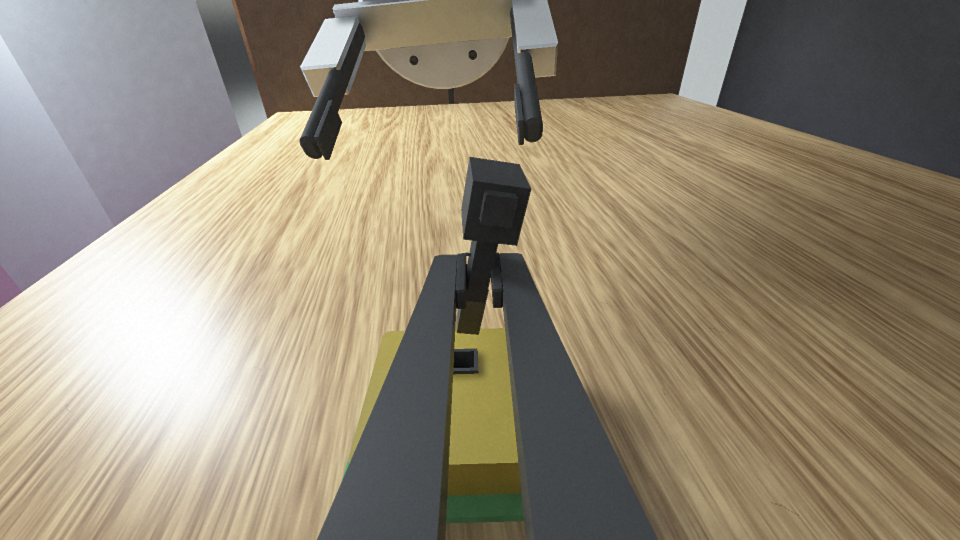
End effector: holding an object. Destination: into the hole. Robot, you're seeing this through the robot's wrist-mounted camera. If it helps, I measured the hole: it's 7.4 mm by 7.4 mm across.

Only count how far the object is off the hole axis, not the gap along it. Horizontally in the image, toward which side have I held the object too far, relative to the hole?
The right.
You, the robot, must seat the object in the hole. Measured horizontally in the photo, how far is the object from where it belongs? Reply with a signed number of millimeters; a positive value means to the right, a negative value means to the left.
+2 mm
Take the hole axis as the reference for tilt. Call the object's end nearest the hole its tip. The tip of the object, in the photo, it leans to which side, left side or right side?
left
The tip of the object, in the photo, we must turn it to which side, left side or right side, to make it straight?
right
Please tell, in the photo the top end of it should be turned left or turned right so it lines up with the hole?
left
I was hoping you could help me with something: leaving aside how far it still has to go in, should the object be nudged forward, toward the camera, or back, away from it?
back
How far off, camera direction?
5 mm too close to the camera.
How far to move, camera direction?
5 mm away from the camera.
